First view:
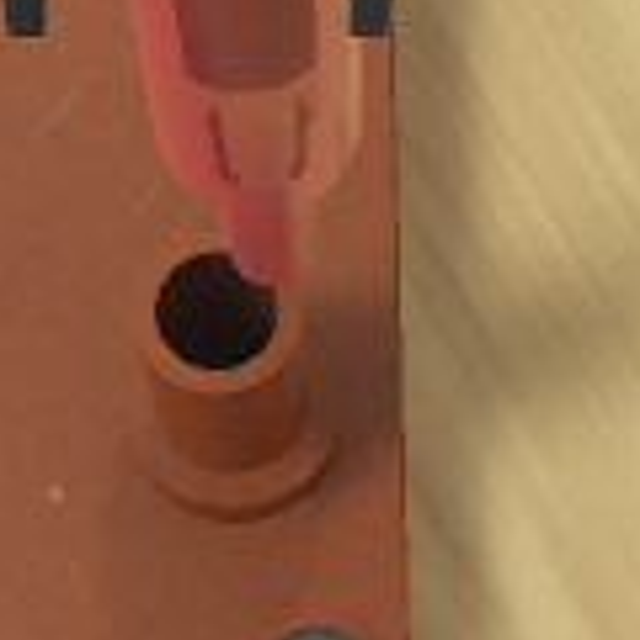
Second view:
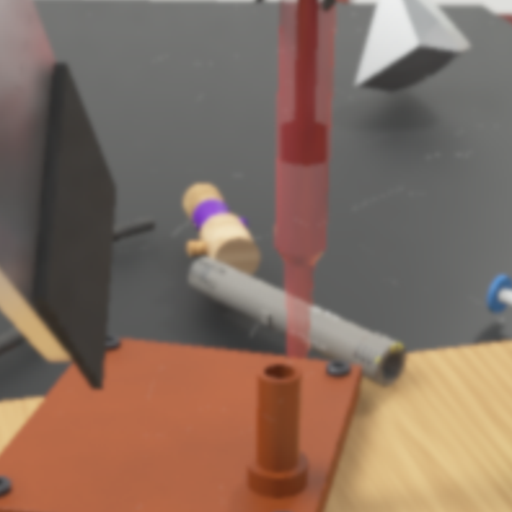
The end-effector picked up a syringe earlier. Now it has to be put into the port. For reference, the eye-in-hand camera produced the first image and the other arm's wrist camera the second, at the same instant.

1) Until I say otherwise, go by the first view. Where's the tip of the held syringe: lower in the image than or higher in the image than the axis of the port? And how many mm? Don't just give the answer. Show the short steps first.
Tip at (271, 247), port at (216, 310)
Gap along the axis ≈ 2.9 mm
Pushed straight in, it lands at (273, 261)
Its miss has a component of 48.8 px up in the image
Scale that way ≈ 17.89 px/mm
Offset = 48.8 / 17.89 = 2.7 mm
So: Higher, 2.7 mm
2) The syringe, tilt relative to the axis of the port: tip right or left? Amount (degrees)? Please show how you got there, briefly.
Tip at (271, 247)
30 mm back along its center line: (252, 74)
If it were straight, that would be at (252, 74)
The difference has a component of 0.0 px right
At about 22.12 px/mm, that's 0.0 / 22.12 = 0.0 mm
Its rear end leans asin(0.0 / 30) = 0° that way
So: 0°
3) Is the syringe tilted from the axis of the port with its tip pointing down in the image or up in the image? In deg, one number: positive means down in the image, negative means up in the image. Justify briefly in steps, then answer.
Tip at (271, 247)
30 mm back along its center line: (252, 74)
If it were straight, that would be at (252, 74)
The difference has a component of 0.0 px down in the image
At about 20.87 px/mm, that's 0.0 / 20.87 = 0.0 mm
Its rear end leans asin(0.0 / 30) = 0° that way
So: 0
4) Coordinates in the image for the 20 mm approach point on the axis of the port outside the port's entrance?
(199, 209)
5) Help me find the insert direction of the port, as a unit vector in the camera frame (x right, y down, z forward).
[0.05, 0.31, 0.95]
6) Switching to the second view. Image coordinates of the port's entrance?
(279, 371)
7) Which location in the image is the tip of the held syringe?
(297, 354)
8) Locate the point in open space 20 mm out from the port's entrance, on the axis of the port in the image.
(281, 280)
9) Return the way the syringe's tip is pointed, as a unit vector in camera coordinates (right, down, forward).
[-0.05, 0.88, 0.47]
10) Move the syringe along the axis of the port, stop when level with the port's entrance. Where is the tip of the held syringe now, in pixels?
(296, 367)
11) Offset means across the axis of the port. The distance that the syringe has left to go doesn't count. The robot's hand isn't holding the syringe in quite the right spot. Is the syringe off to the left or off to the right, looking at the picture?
It's off to the right.
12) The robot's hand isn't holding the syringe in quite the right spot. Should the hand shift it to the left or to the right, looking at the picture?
It should shift it to the left.
